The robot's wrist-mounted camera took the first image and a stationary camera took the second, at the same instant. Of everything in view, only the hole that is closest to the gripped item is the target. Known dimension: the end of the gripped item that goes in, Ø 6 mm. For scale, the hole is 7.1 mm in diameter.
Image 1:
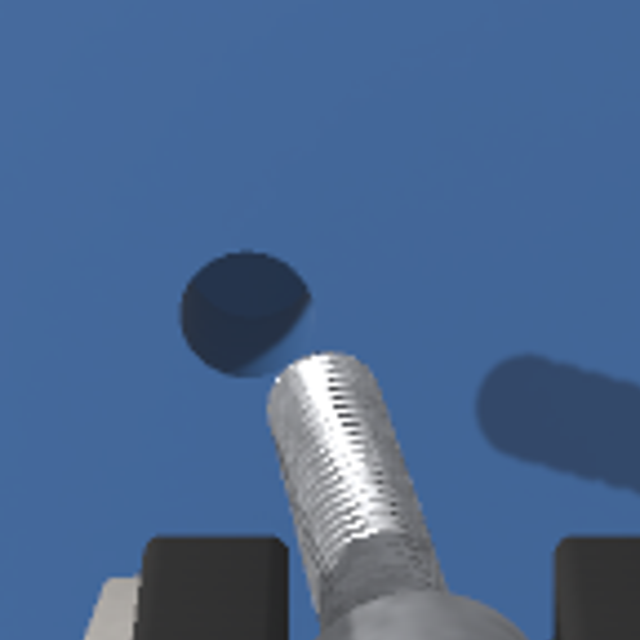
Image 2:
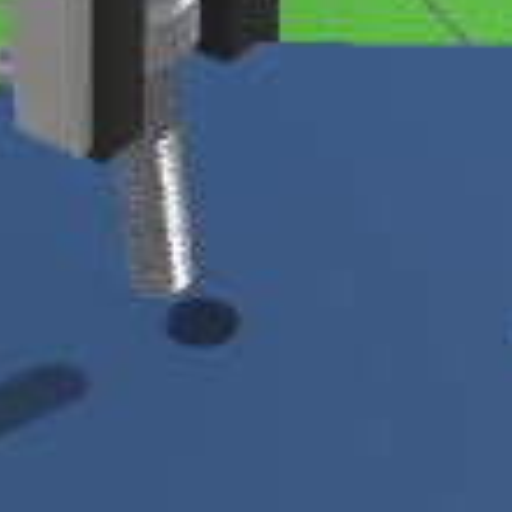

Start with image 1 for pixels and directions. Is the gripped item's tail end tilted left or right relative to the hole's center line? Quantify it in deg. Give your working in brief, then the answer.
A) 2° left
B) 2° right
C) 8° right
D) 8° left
Tip at [324, 404]
20 mm back along its center line: [380, 597]
If it were straight, that would be at [320, 600]
The difference has a component of 60.5 px right
At about 22.39 px/mm, that's 60.5 / 22.39 = 2.7 mm
Its tail end leans asin(2.7 / 20) = 8° that way, so its tip points left
Answer: C
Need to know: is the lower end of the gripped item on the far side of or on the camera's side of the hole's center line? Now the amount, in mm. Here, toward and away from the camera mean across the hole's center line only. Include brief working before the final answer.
Image 1: tip at [324, 404], hole at [247, 315]
Image 2: tip at [160, 276], hole at [201, 322]
Let g be the gap along the axis, d the offset away from image 1's camera, and s the offset to the right in image 1
s ≈ 4.2 mm
In image 1 it looks 4.1 mm out along the axis: 0.41 g + 0.91 d - 0.03 s = 4.1
In image 2 it looks 4.1 mm out along the axis: 0.77 g + 0.4 d - 0.5 s = 4.1
Solving: g = 7.4 mm, d = 1.3 mm
Answer: Far side, 1.3 mm
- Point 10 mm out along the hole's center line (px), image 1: [240, 398]
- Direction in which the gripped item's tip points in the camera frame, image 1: [-0.14, -0.21, 0.97]
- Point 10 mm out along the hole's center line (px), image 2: [202, 237]
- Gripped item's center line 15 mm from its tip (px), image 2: [148, 157]
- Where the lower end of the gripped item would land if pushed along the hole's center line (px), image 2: [160, 338]
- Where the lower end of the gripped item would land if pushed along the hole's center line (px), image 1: [325, 343]
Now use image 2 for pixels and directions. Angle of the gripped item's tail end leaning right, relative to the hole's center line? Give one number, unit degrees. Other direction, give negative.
-5
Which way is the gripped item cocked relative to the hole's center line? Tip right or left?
Right
